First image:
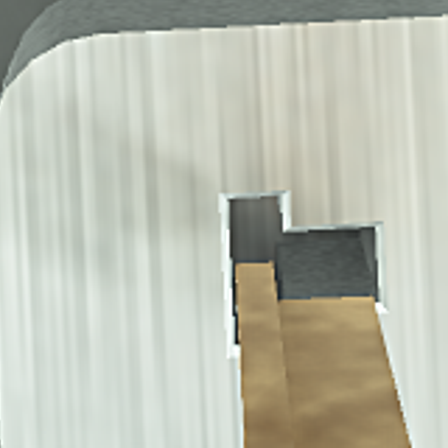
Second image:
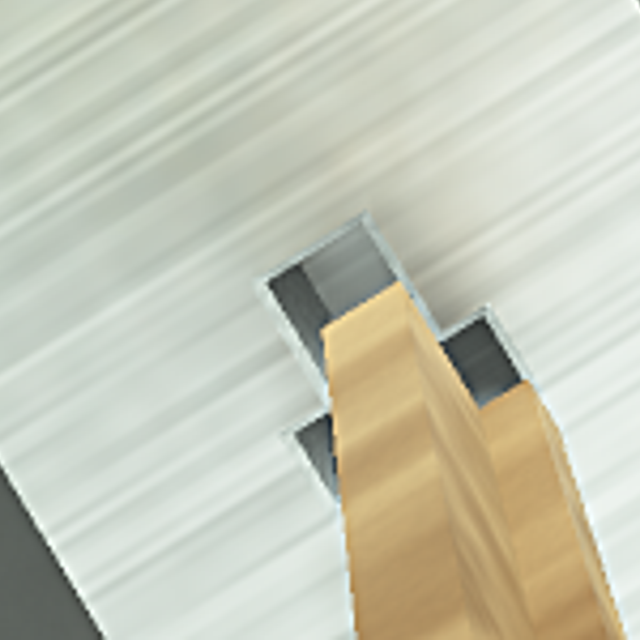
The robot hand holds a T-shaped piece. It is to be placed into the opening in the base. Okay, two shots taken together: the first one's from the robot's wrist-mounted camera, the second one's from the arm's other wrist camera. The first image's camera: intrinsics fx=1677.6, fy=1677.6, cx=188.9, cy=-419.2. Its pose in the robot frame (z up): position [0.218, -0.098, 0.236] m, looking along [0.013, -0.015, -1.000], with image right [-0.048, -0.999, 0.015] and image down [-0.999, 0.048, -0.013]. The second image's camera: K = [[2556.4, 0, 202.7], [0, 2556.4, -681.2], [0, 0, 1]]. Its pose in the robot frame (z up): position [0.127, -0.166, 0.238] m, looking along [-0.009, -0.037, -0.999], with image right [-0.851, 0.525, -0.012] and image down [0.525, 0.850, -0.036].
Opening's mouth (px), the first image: [304, 271]
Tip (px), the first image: [306, 327]
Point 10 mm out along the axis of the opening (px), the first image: [313, 313]
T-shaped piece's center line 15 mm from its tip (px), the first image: [317, 402]
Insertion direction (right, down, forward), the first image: [-0.01, 0.01, 1.00]
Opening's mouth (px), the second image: [373, 353]
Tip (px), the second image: [415, 390]
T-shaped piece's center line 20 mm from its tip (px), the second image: [443, 538]
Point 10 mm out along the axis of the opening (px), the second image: [382, 413]
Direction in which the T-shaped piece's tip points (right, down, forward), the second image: [0.01, 0.02, 1.00]
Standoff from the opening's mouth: 7.8 mm
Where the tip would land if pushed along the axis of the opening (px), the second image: [406, 344]
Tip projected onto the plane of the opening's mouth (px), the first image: [299, 293]
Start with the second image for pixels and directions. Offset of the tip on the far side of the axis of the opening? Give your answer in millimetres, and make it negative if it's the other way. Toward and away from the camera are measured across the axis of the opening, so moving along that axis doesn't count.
-0.2
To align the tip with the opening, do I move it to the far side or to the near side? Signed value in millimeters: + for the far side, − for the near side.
0.2
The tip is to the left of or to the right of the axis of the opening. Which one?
Right
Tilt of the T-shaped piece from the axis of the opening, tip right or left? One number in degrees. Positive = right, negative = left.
0
